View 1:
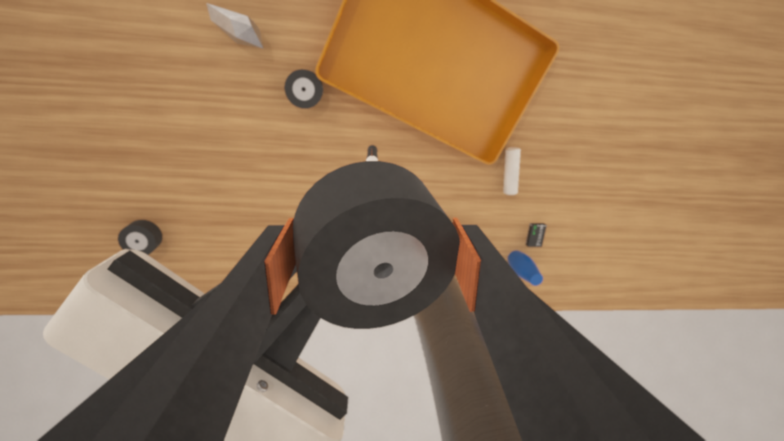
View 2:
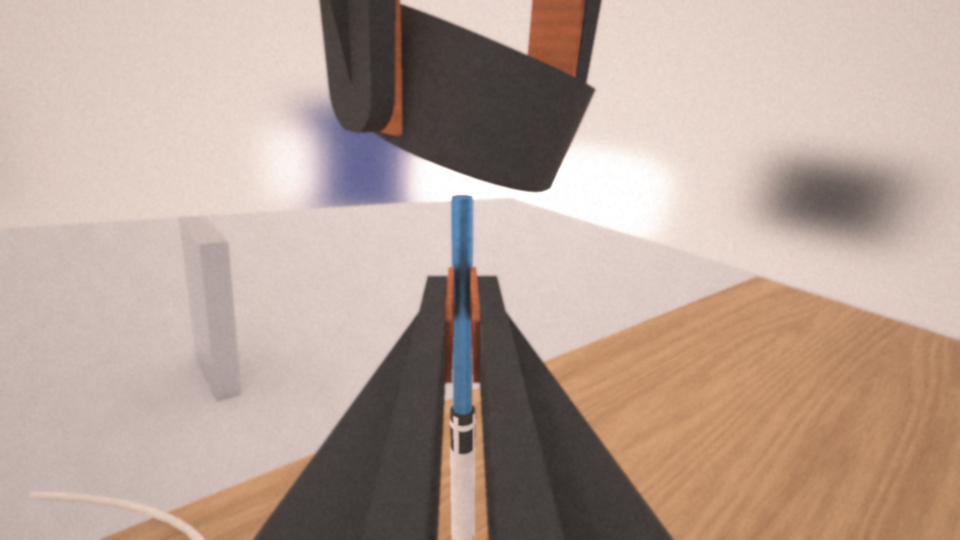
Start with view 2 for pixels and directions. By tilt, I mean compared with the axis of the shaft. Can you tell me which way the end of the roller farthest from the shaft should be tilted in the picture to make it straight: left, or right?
Left
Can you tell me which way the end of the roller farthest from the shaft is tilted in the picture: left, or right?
Right
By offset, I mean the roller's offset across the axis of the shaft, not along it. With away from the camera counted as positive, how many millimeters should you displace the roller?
1 mm
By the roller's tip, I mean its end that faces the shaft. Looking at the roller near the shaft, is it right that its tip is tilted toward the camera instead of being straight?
No
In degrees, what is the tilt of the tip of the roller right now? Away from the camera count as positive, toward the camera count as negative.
+3°
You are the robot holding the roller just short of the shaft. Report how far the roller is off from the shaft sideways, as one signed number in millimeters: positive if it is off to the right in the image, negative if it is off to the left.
-1 mm
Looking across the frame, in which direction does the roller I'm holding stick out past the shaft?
To the left.
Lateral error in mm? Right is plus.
-1 mm
